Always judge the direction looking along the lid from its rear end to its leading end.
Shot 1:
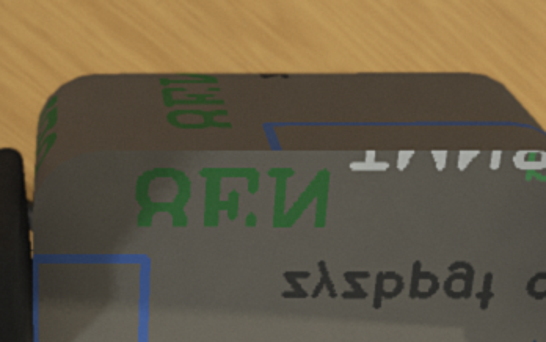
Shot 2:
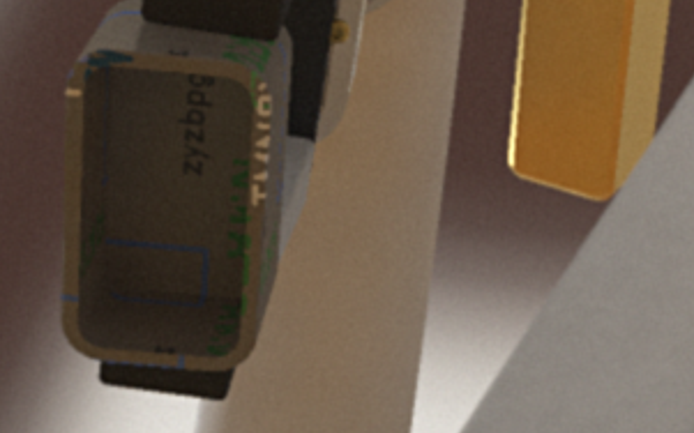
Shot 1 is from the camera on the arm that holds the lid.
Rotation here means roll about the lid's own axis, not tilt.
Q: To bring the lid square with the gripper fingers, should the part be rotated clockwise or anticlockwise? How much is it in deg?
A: 4 degrees anticlockwise
